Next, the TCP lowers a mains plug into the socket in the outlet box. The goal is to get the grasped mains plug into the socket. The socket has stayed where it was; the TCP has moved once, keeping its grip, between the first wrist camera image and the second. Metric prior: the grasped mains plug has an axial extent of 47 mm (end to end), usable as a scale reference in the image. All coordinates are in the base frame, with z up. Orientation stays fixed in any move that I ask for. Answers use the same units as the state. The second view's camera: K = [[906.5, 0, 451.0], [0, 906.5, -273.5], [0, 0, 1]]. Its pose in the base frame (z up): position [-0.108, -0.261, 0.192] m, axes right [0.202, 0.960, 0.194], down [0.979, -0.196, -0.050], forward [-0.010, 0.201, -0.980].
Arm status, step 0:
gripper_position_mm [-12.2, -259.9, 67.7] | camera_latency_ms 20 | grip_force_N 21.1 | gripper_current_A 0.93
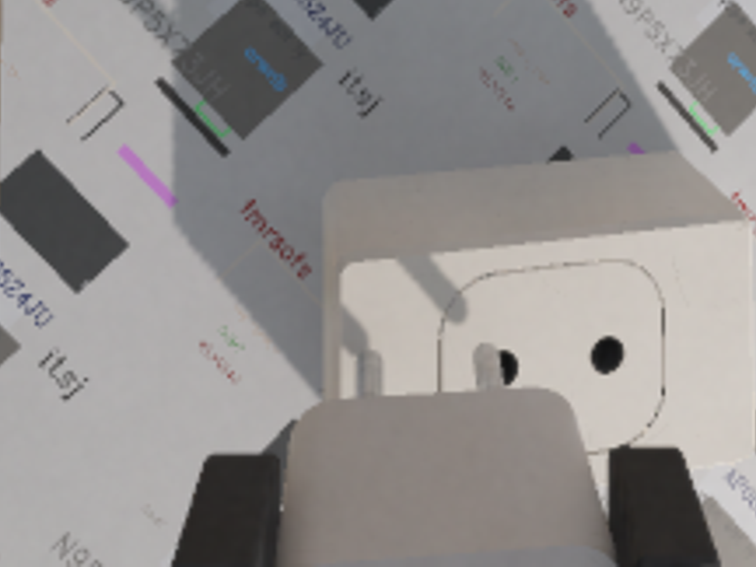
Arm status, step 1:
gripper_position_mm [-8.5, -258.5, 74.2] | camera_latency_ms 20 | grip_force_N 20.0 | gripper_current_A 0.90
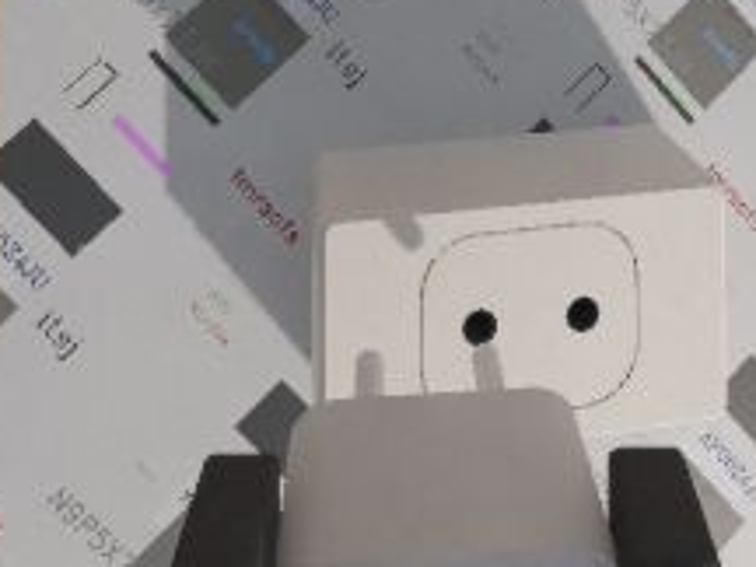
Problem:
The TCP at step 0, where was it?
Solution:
[-12.2, -259.9, 67.7]
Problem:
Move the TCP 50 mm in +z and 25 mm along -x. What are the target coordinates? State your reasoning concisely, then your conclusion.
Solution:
Now at [-8.5, -258.5, 74.2]
Move by [-25.0, 0.0, 50.0]
x: -8.5 - 25.0 = -33.5
y: -258.5 + 0.0 = -258.5
z: 74.2 + 50.0 = 124.2
Answer: [-33.5, -258.5, 124.2]
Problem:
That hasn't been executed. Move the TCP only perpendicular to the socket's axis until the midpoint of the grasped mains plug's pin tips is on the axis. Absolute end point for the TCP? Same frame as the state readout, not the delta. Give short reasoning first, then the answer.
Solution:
Now at [-8.5, -258.5, 74.2]
Move by [5.7, 19.5, 0.0]
x: -8.5 + 5.7 = -2.8
y: -258.5 + 19.5 = -239.0
z: 74.2 + 0.0 = 74.2
Answer: [-2.8, -239.0, 74.2]
